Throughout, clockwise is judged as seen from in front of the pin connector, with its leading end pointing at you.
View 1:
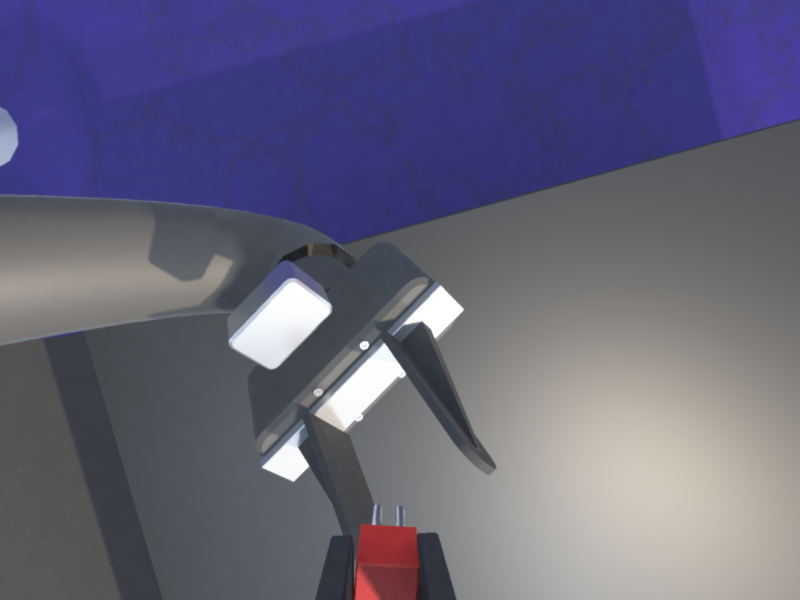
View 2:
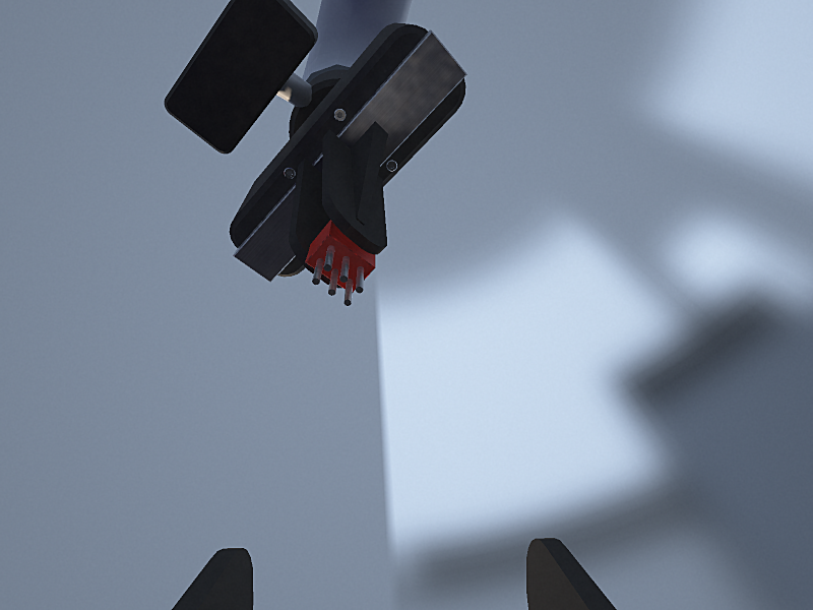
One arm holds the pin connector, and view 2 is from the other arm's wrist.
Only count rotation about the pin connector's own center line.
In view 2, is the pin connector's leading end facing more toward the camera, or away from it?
Toward
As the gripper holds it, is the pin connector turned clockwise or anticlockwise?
Anticlockwise
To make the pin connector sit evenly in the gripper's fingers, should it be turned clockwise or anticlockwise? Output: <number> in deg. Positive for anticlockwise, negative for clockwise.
-4
